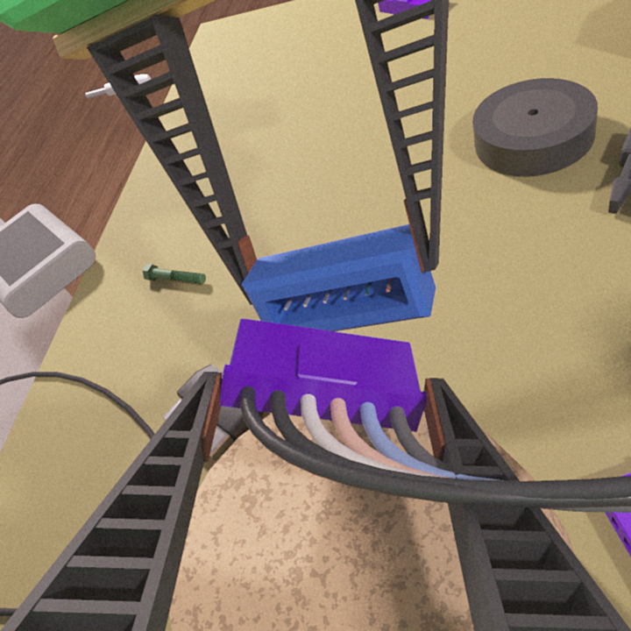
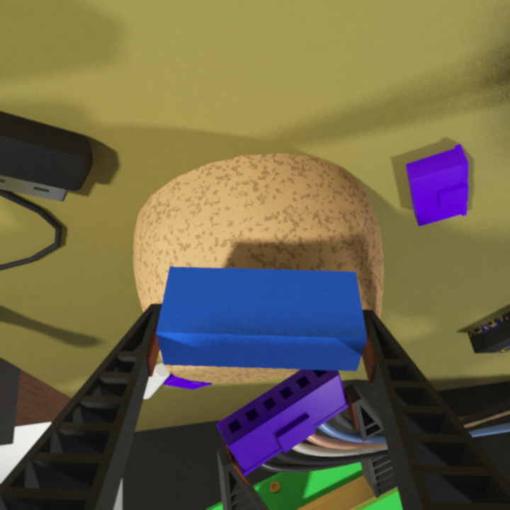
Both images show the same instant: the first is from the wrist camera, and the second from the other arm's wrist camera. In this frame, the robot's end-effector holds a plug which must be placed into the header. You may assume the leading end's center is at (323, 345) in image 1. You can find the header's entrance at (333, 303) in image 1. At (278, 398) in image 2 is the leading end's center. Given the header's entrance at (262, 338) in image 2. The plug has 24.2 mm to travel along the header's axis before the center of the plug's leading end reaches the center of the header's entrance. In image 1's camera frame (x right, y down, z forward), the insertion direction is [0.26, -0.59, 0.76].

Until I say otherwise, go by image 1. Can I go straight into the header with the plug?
Not yet. Tilt the plug's back end 11° left and 10° away from the camera, pivoting on its leading end. Turn it 30° counterclockwise, as seen from its back end. Move the plug 2 mm left and 7 mm away from the camera. Then slide it straight in.
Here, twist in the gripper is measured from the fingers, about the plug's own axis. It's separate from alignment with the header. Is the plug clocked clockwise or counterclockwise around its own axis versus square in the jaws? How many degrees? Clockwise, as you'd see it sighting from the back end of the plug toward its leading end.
clockwise, 8°
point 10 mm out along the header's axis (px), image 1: (324, 325)
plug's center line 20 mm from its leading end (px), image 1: (322, 400)
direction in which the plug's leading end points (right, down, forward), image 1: [0.02, -0.52, 0.85]
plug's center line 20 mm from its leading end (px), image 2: (291, 428)
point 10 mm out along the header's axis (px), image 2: (261, 359)
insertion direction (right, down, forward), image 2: [0.01, -0.70, -0.72]
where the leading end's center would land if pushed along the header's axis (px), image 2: (282, 352)
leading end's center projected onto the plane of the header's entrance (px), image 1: (346, 287)
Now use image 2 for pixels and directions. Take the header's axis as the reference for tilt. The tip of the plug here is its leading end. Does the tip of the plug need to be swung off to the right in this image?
Yes.
